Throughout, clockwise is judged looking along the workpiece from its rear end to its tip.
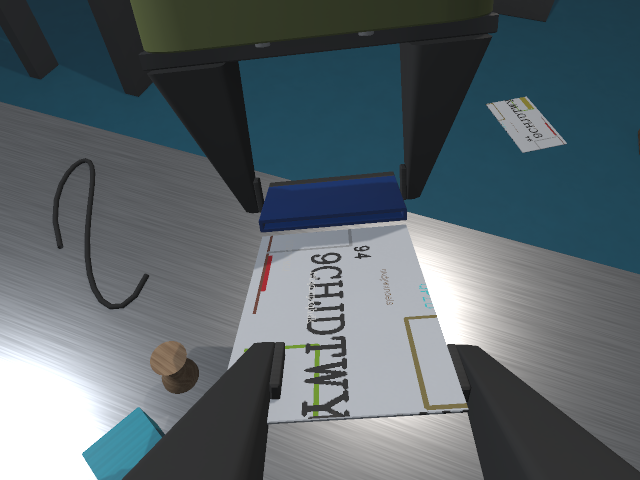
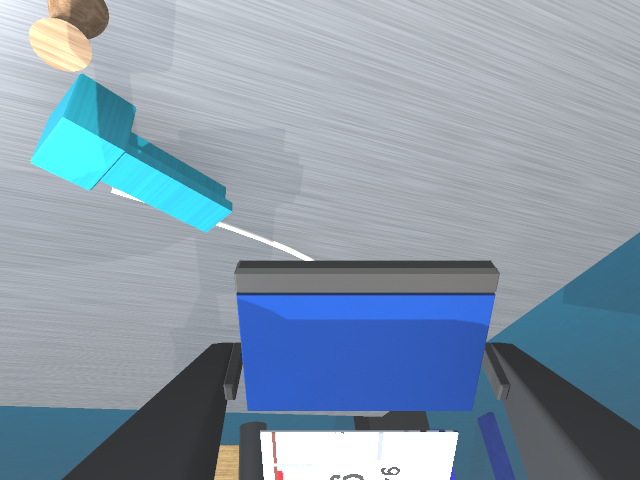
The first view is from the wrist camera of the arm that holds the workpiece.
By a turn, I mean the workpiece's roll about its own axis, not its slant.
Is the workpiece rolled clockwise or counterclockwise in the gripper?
counterclockwise
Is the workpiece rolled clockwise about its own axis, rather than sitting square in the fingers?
no
